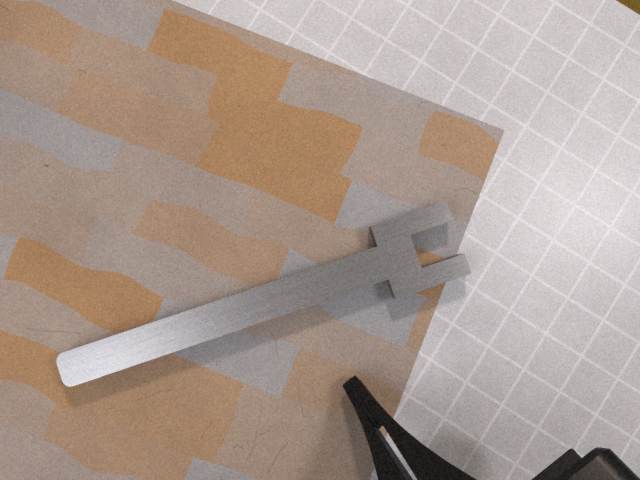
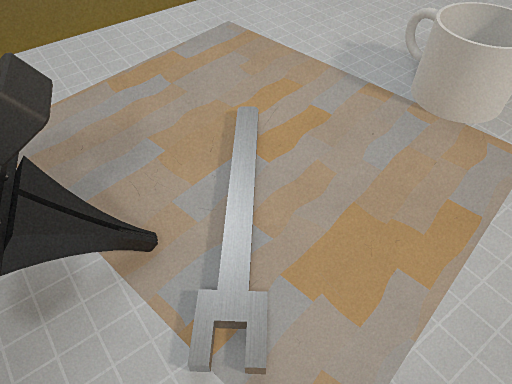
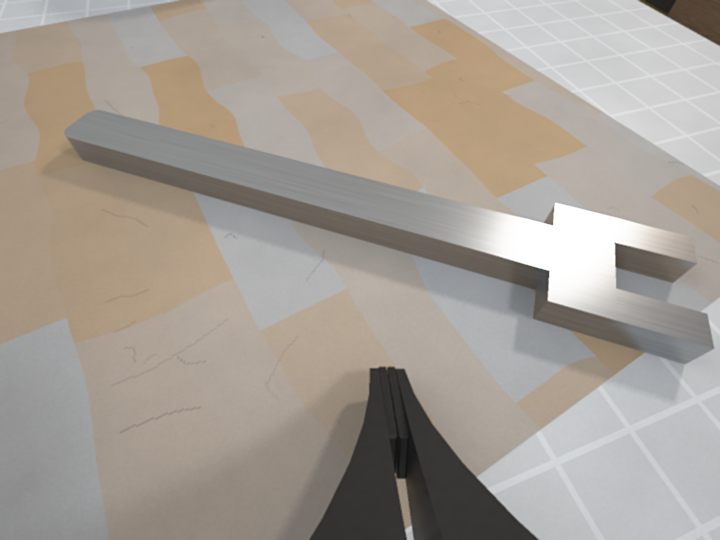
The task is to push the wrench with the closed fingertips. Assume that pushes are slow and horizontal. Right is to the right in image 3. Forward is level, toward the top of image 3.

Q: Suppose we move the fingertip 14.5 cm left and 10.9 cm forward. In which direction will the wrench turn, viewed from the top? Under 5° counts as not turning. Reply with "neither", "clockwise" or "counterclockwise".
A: neither
